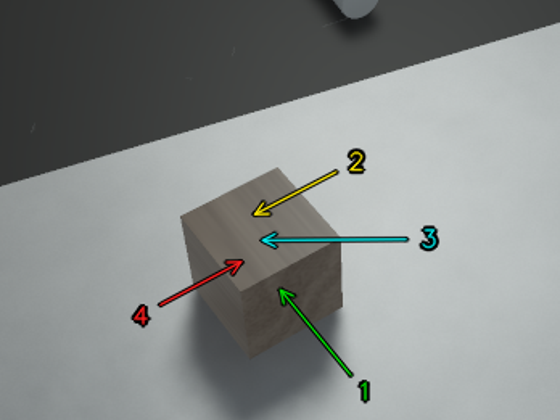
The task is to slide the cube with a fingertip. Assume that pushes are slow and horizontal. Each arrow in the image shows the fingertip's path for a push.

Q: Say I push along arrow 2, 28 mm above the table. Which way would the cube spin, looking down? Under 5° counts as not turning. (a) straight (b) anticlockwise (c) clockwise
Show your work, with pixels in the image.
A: The push goes from (336, 171) to (255, 214).
In the image, it goes mostly left.
The center of mass is at (263, 262). Projected to the push's height, it's at (261, 240).
The push's line passes above the center of mass.
Pushing left, above the center of mass, turns it counterclockwise.
Answer: b
